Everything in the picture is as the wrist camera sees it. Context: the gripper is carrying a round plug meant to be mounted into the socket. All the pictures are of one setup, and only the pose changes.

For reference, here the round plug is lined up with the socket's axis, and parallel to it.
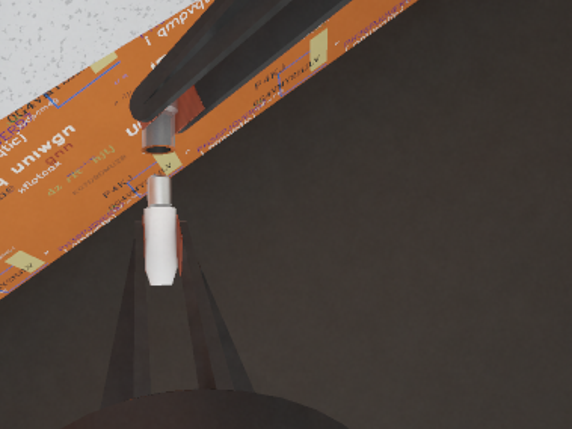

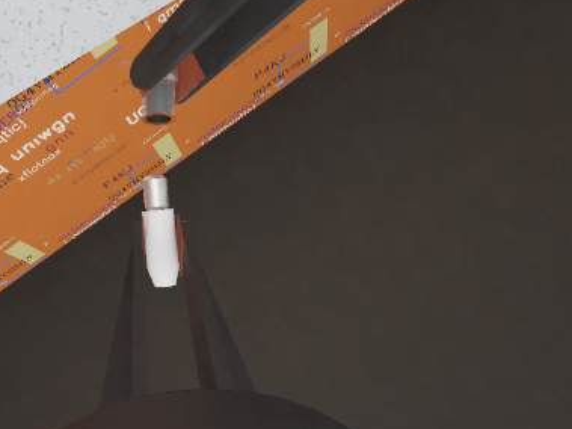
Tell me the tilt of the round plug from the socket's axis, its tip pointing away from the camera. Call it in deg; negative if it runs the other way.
-10
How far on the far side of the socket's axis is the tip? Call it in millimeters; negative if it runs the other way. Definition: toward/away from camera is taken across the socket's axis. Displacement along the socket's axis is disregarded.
-1
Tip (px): (153, 176)
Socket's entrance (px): (158, 119)
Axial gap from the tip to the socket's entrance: 25 mm

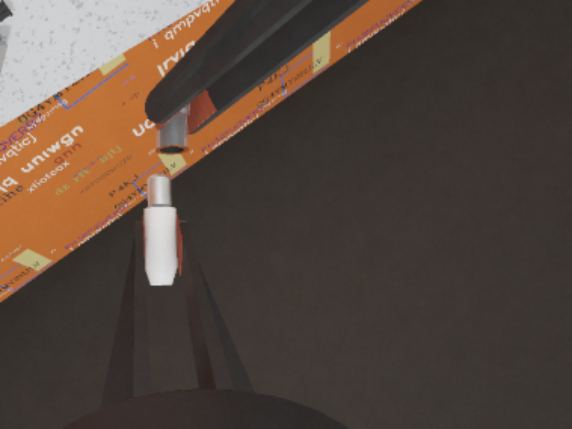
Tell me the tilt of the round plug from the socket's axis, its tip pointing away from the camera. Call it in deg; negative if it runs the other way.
0
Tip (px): (159, 175)
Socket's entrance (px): (172, 149)
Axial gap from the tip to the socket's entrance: 13 mm

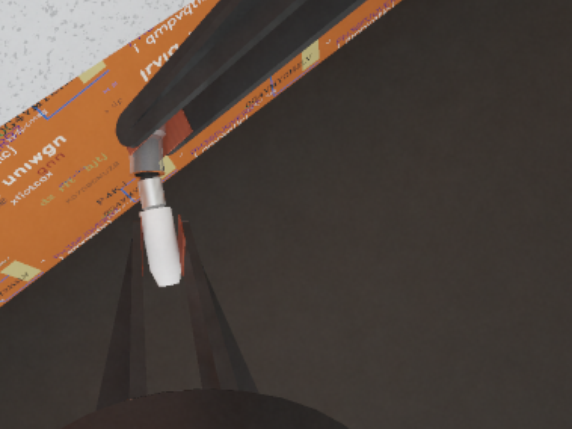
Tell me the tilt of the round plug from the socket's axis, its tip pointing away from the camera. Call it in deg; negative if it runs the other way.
-3
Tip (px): (148, 176)
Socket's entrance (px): (147, 174)
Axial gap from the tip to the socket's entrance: 1 mm

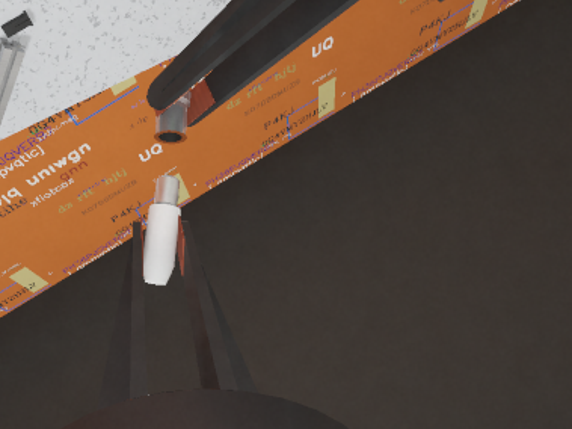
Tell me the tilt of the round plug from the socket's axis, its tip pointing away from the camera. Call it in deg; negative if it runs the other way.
3
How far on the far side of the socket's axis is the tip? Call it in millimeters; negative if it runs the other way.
-9
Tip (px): (168, 178)
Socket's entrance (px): (170, 137)
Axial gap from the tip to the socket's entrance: 23 mm

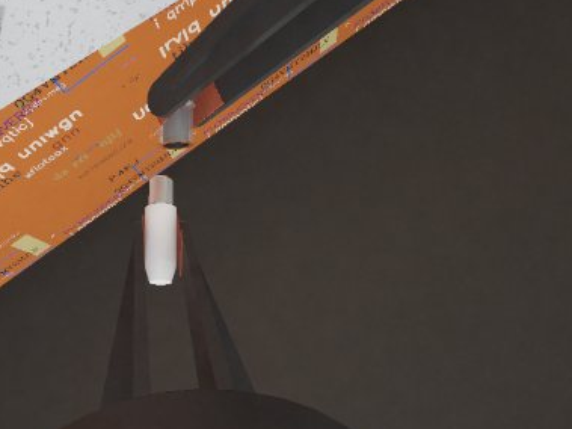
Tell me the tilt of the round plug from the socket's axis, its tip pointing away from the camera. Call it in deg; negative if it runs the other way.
15
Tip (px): (160, 178)
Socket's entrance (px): (176, 145)
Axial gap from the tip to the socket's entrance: 13 mm

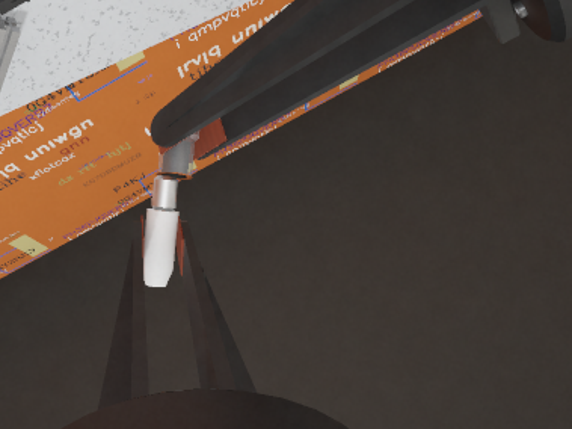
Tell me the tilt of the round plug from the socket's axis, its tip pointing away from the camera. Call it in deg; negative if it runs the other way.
-10
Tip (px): (166, 176)
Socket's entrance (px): (174, 175)
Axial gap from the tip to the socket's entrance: 1 mm

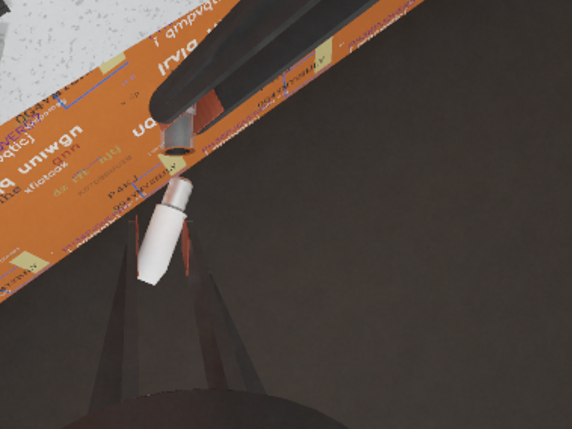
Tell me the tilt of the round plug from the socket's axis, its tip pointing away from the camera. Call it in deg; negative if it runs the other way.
2
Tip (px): (183, 179)
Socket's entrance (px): (177, 151)
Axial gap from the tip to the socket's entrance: 12 mm
